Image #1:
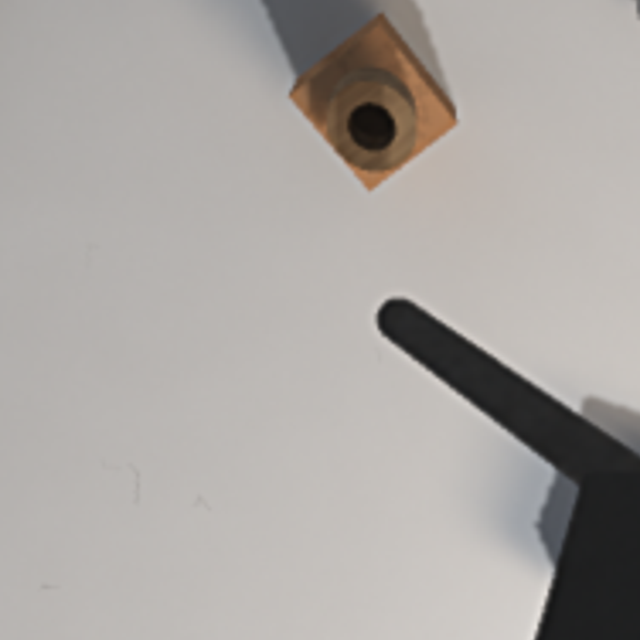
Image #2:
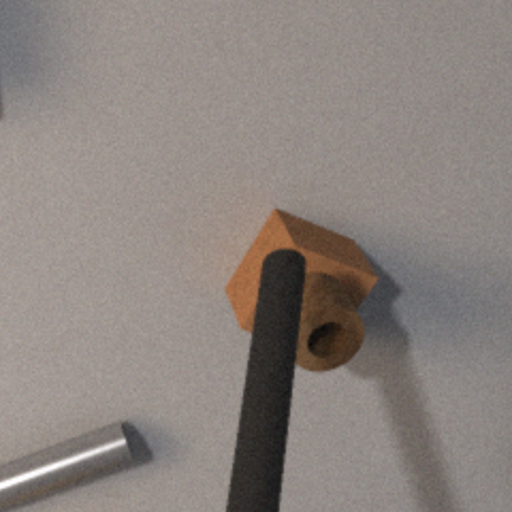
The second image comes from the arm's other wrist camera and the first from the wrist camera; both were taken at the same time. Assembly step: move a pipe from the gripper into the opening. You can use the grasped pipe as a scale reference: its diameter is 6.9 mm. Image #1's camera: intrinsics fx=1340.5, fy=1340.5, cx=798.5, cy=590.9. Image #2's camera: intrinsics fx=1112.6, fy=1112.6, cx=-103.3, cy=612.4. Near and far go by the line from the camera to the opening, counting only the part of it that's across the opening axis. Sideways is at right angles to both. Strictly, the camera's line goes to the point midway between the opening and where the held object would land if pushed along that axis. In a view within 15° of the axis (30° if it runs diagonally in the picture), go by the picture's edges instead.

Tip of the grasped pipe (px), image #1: (398, 319)
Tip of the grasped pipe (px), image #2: (284, 266)
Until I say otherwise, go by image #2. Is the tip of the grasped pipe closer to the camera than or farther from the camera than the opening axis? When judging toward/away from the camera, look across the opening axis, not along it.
Closer
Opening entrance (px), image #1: (372, 127)
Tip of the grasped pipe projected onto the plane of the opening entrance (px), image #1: (399, 292)
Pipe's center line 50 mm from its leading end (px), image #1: (526, 411)
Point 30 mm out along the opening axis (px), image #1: (366, 170)
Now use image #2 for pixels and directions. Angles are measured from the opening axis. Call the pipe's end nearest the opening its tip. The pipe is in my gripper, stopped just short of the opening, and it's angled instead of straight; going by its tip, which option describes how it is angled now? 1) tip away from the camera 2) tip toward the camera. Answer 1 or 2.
2
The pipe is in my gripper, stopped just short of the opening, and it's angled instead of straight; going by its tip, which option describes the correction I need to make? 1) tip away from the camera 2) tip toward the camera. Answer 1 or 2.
1
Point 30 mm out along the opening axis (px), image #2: (373, 430)
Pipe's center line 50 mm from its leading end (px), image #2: (254, 493)
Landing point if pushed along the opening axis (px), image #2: (266, 230)
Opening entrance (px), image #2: (326, 340)
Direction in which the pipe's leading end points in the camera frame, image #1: [-0.54, -0.38, 0.75]
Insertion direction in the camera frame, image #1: [-0.24, -0.48, 0.84]
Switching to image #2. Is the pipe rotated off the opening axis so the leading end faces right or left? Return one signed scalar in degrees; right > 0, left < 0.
19
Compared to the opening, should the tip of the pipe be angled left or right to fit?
Left.
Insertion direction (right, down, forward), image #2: [0.03, -0.67, 0.74]
